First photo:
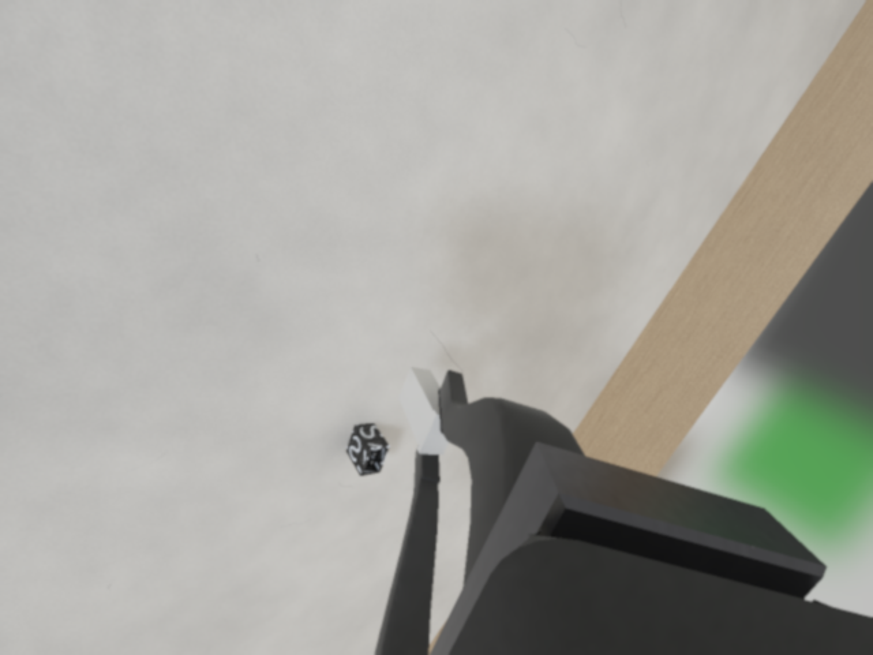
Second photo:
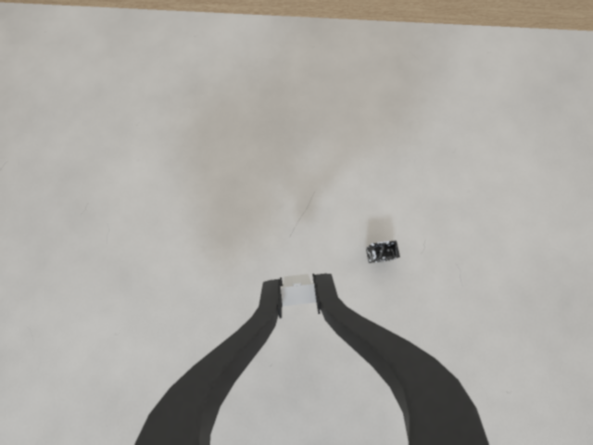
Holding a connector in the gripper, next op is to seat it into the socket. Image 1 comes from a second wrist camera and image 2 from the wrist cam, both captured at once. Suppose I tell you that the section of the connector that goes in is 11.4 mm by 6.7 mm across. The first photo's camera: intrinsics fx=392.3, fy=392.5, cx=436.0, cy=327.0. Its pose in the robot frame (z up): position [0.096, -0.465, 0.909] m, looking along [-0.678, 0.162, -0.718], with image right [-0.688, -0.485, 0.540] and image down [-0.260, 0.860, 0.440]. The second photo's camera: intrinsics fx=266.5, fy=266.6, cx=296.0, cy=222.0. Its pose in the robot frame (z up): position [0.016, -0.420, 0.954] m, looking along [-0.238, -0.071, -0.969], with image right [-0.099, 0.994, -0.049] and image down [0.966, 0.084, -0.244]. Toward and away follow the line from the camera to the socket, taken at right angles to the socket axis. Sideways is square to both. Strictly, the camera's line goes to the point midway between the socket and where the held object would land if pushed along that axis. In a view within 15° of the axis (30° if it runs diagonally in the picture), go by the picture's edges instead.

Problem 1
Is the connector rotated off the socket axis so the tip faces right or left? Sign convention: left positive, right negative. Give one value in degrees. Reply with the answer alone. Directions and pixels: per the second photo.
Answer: 4.0
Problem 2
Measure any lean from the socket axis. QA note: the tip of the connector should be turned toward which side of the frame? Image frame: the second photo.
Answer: Right
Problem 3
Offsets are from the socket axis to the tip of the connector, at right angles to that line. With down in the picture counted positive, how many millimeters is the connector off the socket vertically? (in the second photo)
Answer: 18 mm
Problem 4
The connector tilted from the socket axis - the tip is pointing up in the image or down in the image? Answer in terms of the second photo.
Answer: Up
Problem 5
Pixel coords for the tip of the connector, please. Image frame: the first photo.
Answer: [414, 383]
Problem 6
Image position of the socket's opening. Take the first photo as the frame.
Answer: [375, 460]
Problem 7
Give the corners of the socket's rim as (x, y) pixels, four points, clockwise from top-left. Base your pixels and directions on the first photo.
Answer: [371, 450], [386, 447], [378, 470], [363, 473]
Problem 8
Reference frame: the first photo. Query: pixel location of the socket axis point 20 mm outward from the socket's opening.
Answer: [398, 497]
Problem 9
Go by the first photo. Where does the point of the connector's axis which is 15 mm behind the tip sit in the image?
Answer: [429, 413]
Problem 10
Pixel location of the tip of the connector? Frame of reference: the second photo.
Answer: [296, 282]
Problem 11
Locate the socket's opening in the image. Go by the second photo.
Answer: [385, 250]
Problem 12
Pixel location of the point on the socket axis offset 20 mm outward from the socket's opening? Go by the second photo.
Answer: [396, 244]
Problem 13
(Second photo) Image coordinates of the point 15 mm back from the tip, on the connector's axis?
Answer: [297, 289]
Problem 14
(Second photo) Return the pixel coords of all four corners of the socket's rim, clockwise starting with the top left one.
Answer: [373, 245], [394, 242], [397, 255], [376, 258]
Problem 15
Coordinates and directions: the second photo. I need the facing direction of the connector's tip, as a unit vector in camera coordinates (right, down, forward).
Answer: [-0.02, 0.01, 1.00]
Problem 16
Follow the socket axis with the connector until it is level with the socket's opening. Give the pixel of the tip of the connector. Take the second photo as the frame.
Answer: [298, 283]
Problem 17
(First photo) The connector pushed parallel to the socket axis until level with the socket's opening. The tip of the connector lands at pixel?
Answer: [385, 351]
